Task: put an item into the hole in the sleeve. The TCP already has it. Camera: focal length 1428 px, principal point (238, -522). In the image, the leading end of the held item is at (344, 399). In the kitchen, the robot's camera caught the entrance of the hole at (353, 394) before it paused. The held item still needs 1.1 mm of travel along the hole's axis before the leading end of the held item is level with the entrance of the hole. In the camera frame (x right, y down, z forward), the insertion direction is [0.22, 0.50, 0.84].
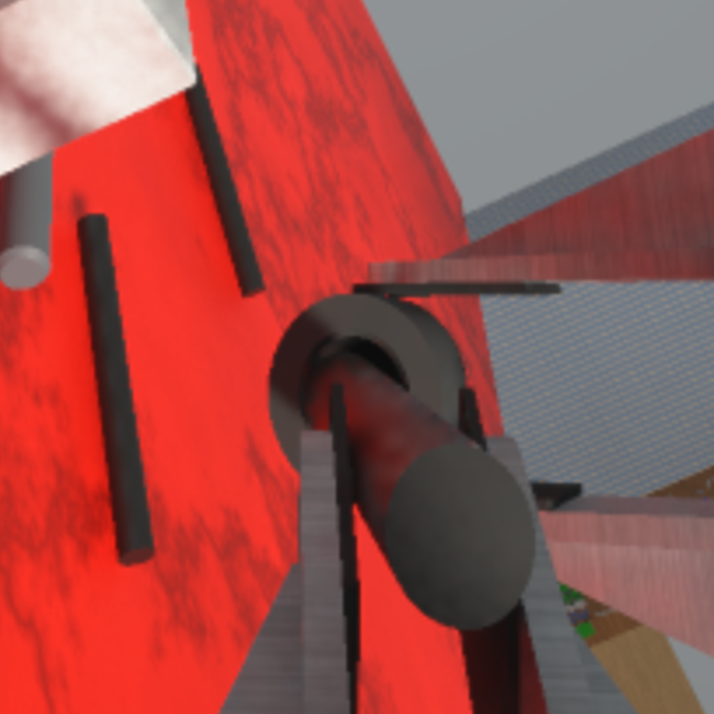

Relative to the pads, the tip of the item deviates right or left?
Left
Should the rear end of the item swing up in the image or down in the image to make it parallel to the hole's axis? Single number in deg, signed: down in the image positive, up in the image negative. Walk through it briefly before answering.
Tip at (344, 399)
50 mm back along its center line: (410, 476)
If it were straight, that would be at (221, 434)
The difference has a component of 40.4 px down in the image
At about 18.61 px/mm, that's 40.4 / 18.61 = 2.2 mm
Its rear end leans asin(2.2 / 50) = 3° that way, so its tip points up in the image
=> -3
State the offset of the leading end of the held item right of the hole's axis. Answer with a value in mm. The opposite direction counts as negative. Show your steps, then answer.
Tip at (344, 399), hole at (353, 394)
Gap along the axis ≈ 1.1 mm
Pushed straight in, it lands at (346, 399)
Its miss has a component of 7.4 px left
Scale that way ≈ 10.34 px/mm
Offset = 7.4 / 10.34 = 0.7 mm
=> -0.7
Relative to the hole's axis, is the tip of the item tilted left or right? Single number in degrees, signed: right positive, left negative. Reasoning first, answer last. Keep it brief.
Tip at (344, 399)
50 mm back along its center line: (410, 476)
If it were straight, that would be at (221, 434)
The difference has a component of 183.9 px right
At about 15.16 px/mm, that's 183.9 / 15.16 = 12.1 mm
Its rear end leans asin(12.1 / 50) = 14° that way, so its tip points left
=> -14
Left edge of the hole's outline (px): (304, 394)
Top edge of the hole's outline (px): (351, 336)
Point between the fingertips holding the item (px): (400, 501)
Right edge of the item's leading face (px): (385, 399)
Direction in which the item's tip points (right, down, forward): [-0.02, 0.47, 0.88]
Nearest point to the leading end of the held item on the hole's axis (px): (352, 395)
